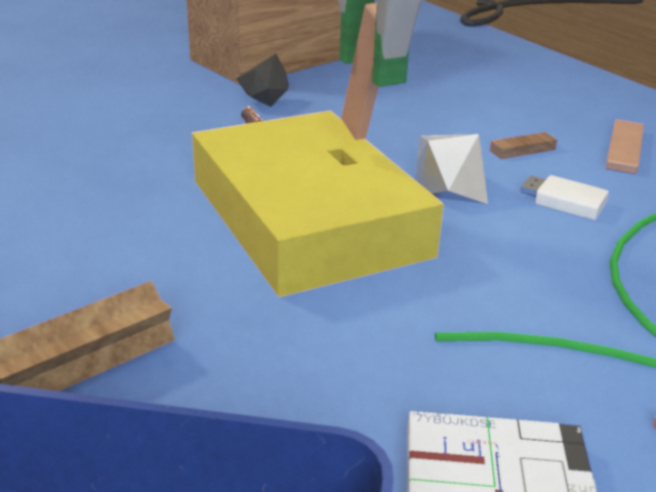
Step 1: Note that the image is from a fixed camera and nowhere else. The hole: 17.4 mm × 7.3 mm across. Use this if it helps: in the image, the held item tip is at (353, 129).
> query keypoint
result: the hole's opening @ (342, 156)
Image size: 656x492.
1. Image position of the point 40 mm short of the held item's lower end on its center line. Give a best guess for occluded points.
(370, 54)
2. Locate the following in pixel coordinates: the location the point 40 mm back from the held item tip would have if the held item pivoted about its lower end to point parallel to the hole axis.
(357, 40)
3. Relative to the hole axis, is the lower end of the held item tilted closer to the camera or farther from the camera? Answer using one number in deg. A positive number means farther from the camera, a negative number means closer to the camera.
16
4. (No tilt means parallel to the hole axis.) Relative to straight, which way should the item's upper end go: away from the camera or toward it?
Its upper end should go away from the camera.
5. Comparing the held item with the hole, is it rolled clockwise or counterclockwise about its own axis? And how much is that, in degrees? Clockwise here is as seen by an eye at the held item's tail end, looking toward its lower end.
0°
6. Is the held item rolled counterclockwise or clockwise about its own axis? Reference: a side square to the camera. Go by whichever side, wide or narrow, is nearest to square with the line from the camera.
counterclockwise
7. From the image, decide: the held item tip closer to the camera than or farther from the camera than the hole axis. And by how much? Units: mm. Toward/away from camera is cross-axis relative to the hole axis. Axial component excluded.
farther, 3.0 mm
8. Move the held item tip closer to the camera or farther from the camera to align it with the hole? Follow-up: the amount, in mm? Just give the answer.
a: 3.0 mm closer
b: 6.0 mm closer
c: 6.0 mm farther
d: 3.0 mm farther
a
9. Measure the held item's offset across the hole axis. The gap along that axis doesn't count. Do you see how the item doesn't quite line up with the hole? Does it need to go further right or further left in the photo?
It needs to go further left.
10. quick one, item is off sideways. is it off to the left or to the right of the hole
to the right
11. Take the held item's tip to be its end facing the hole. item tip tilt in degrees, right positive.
-8
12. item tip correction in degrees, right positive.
8
